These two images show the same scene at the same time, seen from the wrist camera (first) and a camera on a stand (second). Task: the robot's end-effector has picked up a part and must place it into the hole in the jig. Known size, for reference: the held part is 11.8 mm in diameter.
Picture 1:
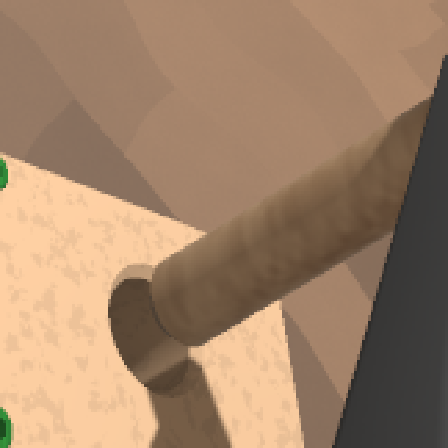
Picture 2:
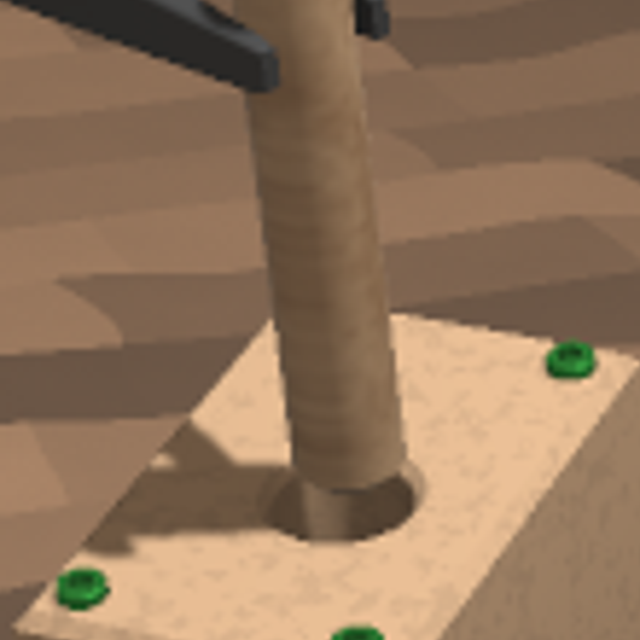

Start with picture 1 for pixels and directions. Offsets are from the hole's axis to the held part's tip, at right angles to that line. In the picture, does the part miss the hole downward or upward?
It misses upward in the picture.
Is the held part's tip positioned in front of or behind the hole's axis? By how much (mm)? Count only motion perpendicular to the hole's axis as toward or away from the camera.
Behind, 0.5 mm
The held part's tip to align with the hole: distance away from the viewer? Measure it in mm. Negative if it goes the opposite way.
-0.5
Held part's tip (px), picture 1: (171, 309)
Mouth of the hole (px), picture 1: (157, 328)
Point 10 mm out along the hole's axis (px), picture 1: (216, 293)
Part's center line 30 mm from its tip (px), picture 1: (353, 199)
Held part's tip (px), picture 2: (351, 473)
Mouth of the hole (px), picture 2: (342, 494)
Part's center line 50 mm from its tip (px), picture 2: (297, 50)
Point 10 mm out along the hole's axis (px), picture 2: (331, 412)
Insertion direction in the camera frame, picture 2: [0.13, 0.92, 0.38]
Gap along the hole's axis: 2.7 mm
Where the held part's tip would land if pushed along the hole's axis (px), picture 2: (354, 495)
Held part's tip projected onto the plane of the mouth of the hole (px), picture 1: (155, 318)
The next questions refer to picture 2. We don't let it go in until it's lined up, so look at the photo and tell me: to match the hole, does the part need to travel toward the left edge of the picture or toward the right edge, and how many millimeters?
Toward the left edge, 1.2 mm
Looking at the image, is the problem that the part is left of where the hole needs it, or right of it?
It's right of it.
